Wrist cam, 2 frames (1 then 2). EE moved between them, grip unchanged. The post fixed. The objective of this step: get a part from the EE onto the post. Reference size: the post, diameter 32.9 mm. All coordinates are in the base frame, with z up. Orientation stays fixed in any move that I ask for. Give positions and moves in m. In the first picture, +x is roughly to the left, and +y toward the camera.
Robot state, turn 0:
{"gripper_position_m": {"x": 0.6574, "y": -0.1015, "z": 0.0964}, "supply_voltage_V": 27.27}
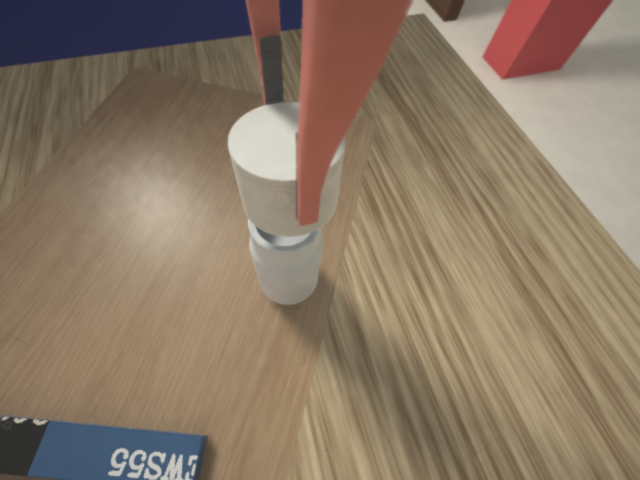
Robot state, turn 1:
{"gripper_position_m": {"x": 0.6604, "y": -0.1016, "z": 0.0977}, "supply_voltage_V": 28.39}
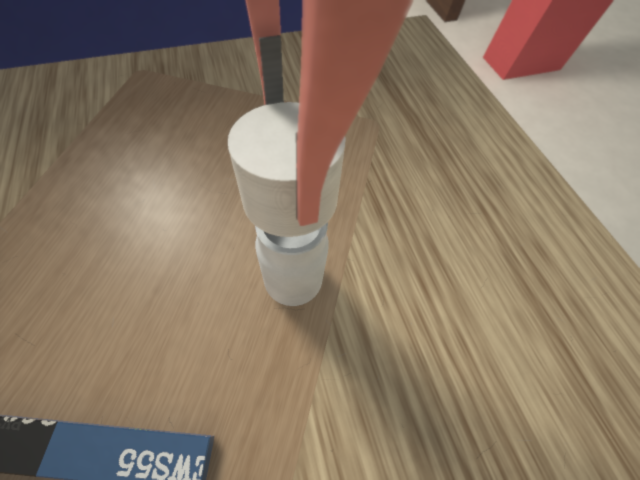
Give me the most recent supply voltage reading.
28.39 V
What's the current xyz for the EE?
{"x": 0.6604, "y": -0.1016, "z": 0.0977}
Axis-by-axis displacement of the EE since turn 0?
{"x": 0.0030, "y": -0.0001, "z": 0.0013}
